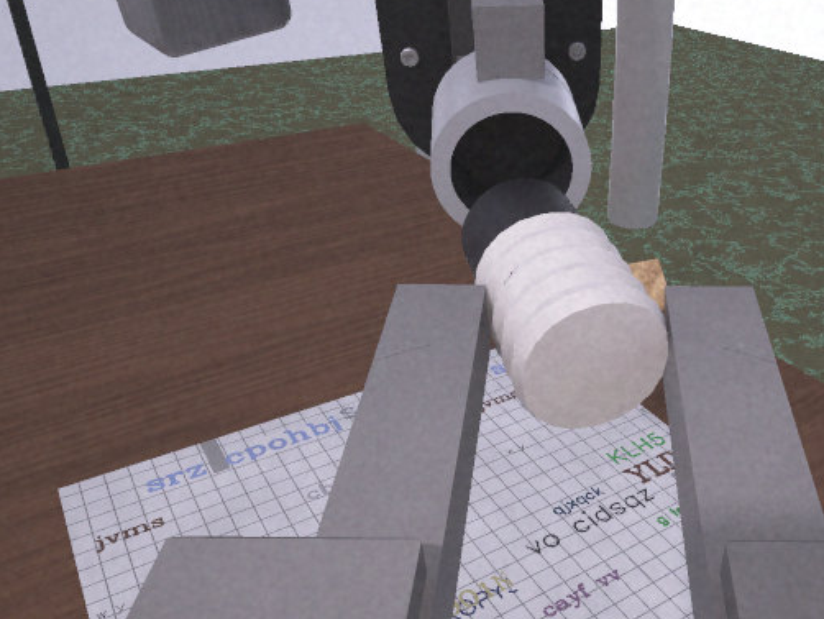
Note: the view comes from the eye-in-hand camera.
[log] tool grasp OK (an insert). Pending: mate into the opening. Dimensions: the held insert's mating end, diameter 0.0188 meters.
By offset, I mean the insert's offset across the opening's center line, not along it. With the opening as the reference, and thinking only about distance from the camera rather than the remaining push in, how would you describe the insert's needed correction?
Closer to the camera
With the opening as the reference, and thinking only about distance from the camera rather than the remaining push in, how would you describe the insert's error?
Further from the camera than the target
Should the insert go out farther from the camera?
No
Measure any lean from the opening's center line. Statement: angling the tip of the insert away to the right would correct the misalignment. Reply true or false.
true
